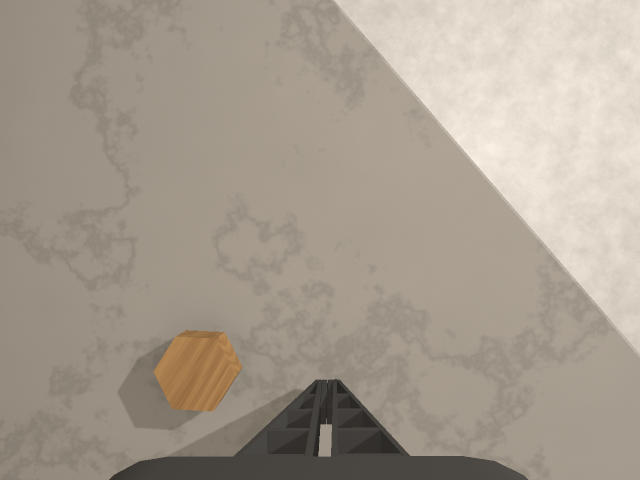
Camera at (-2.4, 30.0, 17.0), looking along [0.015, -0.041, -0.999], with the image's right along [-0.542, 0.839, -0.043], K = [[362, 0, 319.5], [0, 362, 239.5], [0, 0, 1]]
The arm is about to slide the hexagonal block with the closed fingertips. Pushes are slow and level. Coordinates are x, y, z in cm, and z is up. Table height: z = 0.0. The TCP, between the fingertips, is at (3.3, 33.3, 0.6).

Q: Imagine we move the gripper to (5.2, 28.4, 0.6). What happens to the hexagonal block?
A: It slides, and turns counterclockwise by about 10° (seen from above).
